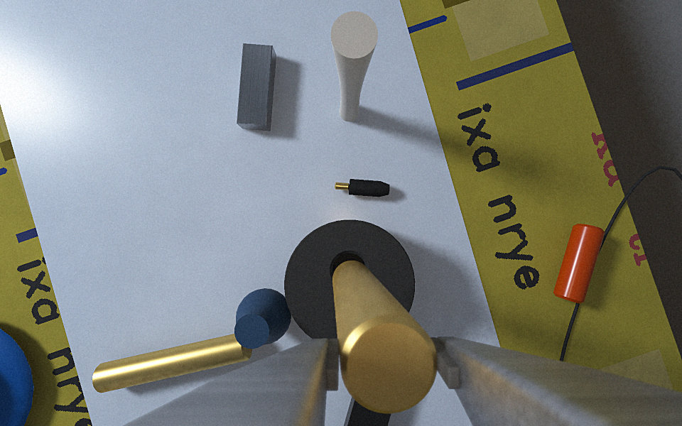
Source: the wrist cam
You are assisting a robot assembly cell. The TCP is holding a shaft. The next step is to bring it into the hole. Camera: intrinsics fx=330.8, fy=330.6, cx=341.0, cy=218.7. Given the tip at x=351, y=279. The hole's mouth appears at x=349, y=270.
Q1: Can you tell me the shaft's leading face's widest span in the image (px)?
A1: 33 px

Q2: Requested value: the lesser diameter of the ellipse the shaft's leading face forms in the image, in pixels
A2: 33 px

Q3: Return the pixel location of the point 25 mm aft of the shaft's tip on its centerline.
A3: x=355, y=287

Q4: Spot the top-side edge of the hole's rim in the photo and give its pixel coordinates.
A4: x=349, y=253

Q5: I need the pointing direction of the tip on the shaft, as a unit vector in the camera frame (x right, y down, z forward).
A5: [-0.04, 0.02, 1.00]

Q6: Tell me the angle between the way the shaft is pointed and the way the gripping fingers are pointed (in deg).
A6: 3°

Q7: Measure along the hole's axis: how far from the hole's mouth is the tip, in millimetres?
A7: Can't tell exactly when looking along the axis: about 31 to 54 mm. A side view would help.

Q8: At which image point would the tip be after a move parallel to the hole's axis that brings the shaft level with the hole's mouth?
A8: x=350, y=270

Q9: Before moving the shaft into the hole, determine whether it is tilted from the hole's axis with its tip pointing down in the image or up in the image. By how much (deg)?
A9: Down, 1°

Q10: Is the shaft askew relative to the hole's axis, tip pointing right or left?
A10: Left

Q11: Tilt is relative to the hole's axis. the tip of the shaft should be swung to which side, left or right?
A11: right

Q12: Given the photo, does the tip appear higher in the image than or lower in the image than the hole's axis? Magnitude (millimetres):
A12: Higher, 0.2 mm

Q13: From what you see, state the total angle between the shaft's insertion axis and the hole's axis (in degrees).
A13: 3°
